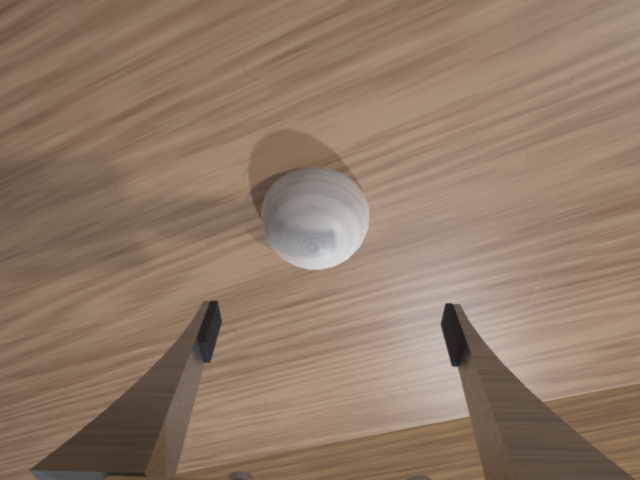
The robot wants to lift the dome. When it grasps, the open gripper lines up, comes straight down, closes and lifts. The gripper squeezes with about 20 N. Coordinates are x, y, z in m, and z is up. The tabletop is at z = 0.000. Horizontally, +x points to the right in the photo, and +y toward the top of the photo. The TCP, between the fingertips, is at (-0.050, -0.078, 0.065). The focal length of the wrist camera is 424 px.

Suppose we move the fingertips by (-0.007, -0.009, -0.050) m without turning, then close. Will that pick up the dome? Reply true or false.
false

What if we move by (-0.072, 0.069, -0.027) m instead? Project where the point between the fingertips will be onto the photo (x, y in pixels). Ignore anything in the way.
(90, 77)

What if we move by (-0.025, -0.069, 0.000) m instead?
(271, 421)

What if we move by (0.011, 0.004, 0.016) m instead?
(367, 343)

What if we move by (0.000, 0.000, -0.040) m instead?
(331, 241)
